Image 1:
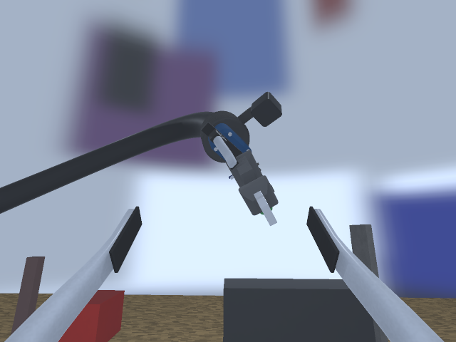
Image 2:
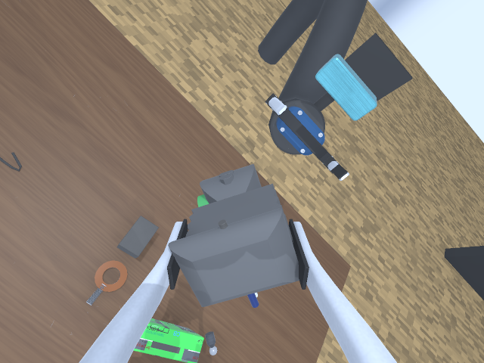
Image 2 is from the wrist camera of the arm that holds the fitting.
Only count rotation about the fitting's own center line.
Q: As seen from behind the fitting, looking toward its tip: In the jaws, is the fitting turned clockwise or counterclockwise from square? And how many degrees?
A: Counterclockwise, 19°

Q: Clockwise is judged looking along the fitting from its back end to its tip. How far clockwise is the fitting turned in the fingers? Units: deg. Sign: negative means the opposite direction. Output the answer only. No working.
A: -19

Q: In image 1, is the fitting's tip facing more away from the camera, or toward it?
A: Toward
